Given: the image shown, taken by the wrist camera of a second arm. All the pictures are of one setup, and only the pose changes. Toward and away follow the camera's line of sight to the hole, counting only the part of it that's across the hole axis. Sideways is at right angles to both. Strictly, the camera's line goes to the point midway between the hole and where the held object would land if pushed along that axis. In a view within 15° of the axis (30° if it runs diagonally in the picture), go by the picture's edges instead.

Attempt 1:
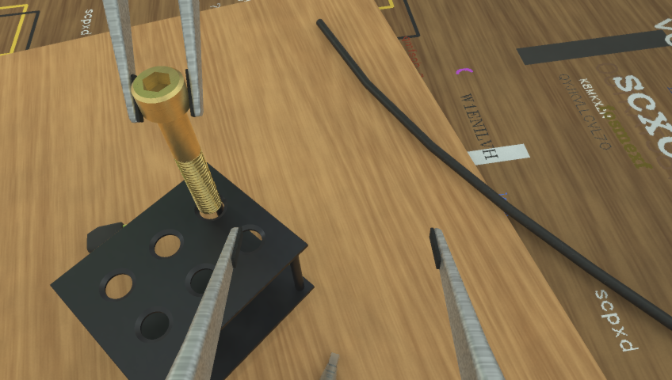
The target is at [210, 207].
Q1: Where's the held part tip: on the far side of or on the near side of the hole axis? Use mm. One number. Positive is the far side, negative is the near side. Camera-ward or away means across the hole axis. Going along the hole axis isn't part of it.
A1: 0

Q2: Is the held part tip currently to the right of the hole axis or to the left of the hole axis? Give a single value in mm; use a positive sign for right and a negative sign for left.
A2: 0

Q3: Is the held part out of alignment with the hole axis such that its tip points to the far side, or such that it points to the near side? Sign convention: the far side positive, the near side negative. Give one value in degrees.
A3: 0.0

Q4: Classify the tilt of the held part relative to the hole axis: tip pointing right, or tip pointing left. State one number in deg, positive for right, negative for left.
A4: 0.0

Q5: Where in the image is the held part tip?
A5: [209, 204]

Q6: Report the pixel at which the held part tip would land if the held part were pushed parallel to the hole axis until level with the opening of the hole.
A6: [210, 207]

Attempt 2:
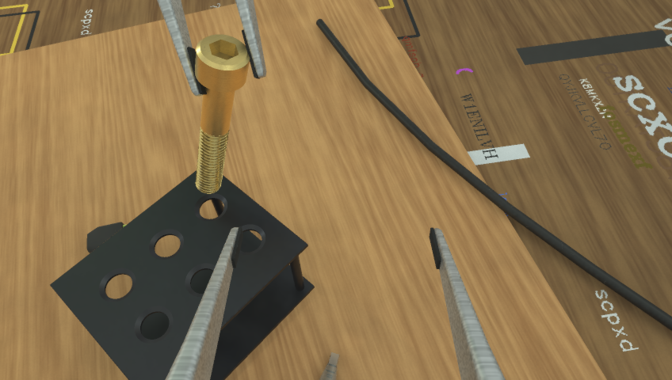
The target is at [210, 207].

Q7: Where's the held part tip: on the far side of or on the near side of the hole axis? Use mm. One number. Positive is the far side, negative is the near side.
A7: 4

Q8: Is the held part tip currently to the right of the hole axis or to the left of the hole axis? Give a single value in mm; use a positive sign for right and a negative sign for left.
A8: 3

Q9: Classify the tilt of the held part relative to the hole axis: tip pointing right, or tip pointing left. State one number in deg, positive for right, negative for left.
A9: -16.1

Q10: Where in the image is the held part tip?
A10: [208, 184]

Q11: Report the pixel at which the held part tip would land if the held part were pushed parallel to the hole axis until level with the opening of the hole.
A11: [214, 199]

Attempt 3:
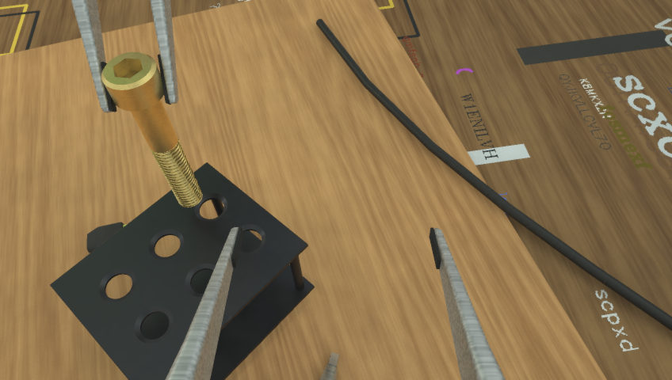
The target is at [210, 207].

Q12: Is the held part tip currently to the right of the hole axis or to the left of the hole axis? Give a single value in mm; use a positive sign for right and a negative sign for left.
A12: -7

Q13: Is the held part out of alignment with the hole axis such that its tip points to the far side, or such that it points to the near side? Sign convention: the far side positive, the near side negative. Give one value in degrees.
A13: 0.0

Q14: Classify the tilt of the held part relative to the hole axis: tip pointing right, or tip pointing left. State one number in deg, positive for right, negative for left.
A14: 0.0

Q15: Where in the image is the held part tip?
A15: [190, 197]

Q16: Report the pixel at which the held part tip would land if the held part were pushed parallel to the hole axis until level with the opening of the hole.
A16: [195, 208]

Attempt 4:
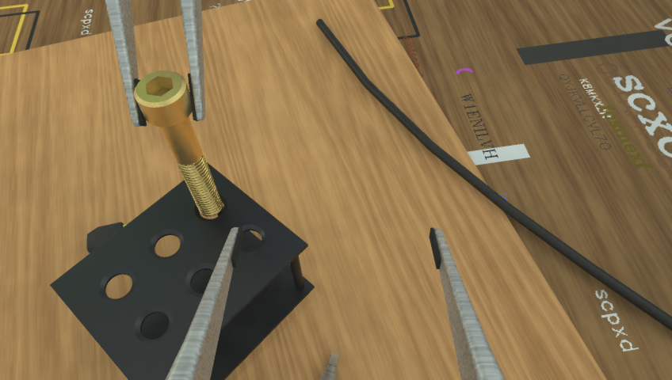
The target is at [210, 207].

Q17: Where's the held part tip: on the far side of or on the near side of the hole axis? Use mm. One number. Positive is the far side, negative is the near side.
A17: 0

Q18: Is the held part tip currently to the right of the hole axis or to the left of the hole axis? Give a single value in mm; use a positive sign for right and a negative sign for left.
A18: 0

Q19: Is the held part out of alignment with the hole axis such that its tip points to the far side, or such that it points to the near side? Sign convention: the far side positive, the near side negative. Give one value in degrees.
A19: -0.1

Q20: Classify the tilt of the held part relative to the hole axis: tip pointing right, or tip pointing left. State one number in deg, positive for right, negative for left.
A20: -0.2

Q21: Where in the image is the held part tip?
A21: [210, 206]

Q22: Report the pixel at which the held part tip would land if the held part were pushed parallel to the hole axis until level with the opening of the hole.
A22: [210, 207]

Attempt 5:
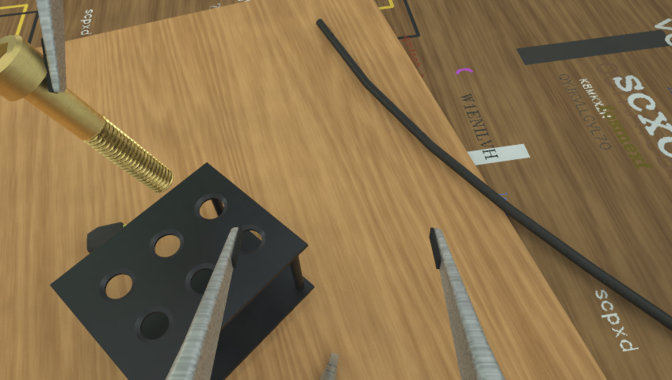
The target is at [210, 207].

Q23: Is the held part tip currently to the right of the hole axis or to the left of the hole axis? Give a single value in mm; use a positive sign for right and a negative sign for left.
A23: -14

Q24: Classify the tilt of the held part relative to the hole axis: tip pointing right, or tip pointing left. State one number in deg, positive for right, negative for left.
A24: 19.3

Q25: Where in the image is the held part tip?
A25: [163, 181]

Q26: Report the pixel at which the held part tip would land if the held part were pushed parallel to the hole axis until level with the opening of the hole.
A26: [181, 215]

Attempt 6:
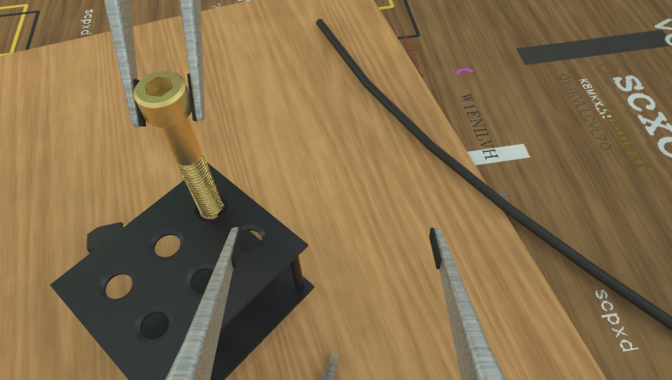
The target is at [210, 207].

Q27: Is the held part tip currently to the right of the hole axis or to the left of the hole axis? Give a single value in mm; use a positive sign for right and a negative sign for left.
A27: 0

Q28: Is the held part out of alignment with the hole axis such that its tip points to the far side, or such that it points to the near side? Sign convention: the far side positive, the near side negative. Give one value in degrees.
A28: 0.0

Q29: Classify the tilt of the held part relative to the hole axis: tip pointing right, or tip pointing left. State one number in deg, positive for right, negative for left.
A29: 0.0

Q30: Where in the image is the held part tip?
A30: [211, 206]

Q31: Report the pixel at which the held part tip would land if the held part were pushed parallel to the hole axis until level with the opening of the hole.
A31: [211, 207]

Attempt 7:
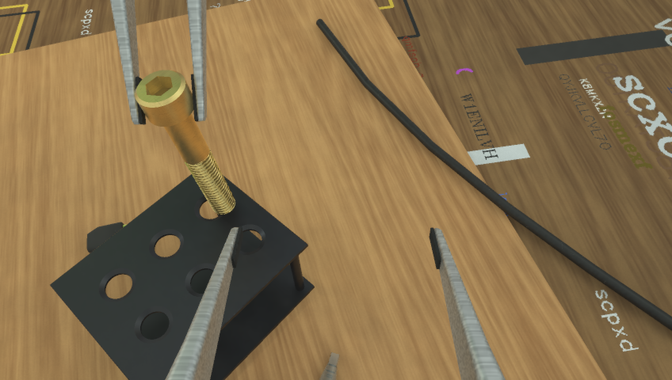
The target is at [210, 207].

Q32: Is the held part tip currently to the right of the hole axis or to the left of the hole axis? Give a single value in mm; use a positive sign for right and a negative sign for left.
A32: 6

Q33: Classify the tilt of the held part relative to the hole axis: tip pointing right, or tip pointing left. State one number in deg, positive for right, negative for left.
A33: 4.3

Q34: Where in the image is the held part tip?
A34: [224, 204]

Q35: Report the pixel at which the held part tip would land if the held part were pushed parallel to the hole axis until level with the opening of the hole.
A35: [224, 205]

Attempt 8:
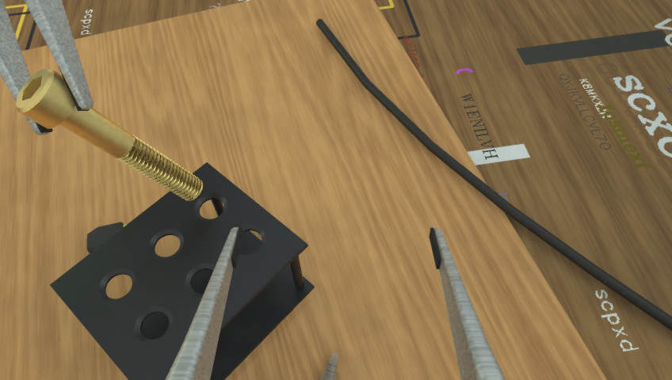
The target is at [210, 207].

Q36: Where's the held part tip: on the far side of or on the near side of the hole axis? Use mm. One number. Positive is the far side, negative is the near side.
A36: 3

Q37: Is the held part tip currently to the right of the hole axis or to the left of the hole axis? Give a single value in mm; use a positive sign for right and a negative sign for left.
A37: -4

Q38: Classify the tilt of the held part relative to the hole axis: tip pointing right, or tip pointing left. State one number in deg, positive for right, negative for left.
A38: 25.7

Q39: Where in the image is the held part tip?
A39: [193, 190]

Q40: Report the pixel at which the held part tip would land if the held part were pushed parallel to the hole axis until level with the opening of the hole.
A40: [201, 206]
